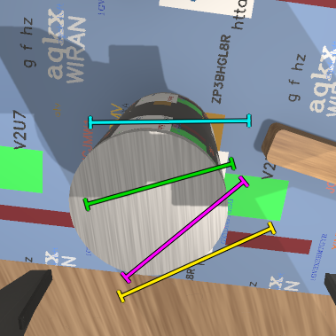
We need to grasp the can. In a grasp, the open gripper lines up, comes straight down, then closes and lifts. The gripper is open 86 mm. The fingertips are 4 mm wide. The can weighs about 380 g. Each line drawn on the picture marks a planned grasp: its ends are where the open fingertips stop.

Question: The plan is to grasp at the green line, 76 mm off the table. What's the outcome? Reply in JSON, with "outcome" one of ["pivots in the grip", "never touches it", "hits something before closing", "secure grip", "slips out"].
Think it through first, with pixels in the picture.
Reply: Open fingertips: (86, 204) and (232, 163)
Way in: clear.
The fingers overlap it by 34 mm from their tips.
Width at the pads: 73 mm
Once gripped, the pads press on it head-on.
Weight: about 380 g
Center of mass: (159, 166), 4 mm horizontally from the middle of where it's gripped
The pads can hold that.
Answer: {"outcome": "secure grip"}
